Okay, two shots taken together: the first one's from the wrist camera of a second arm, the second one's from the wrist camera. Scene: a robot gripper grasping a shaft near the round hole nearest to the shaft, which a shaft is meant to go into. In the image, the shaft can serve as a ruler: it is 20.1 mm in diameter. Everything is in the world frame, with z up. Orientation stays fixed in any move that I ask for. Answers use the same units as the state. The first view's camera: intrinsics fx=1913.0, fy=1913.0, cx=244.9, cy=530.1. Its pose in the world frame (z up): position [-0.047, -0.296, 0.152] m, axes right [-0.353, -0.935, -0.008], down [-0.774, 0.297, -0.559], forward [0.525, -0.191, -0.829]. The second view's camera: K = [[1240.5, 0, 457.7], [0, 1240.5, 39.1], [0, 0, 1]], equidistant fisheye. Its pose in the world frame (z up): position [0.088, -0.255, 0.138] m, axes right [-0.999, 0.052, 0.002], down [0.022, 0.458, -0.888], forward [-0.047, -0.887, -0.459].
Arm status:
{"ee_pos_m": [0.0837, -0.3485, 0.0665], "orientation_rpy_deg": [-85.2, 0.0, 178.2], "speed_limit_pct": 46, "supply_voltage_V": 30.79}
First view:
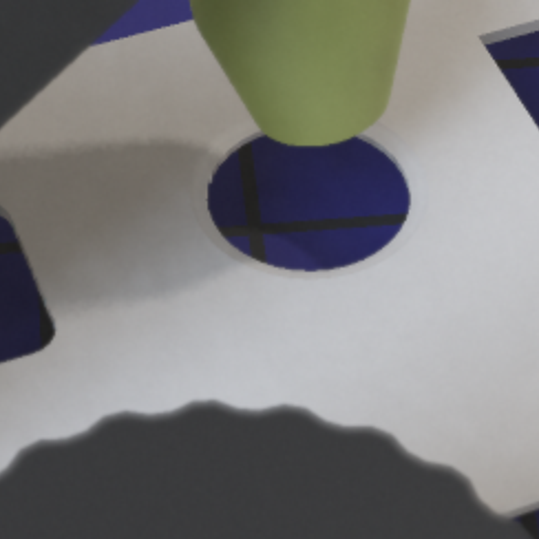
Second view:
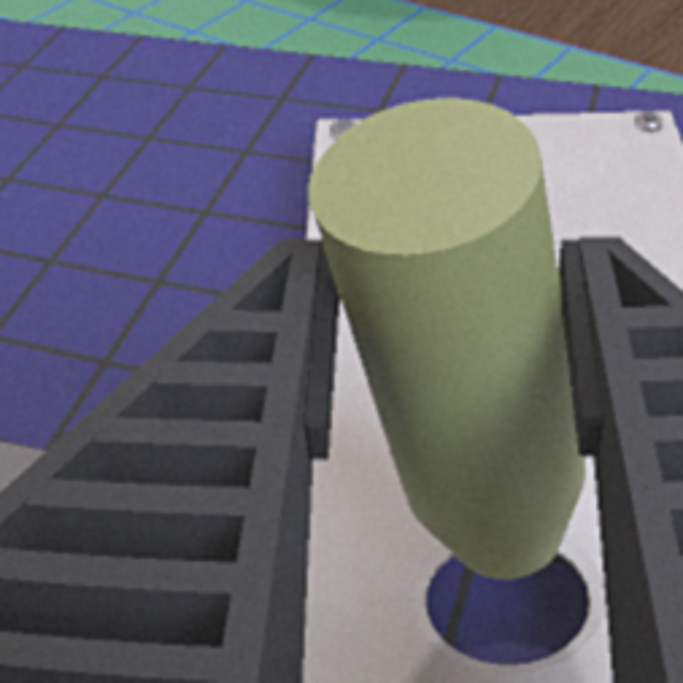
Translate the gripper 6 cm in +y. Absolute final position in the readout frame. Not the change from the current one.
[0.0837, -0.2885, 0.0665]

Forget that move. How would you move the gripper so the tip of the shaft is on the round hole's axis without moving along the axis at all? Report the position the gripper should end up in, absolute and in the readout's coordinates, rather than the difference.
[0.0835, -0.3474, 0.0665]

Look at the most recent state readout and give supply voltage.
30.79 V
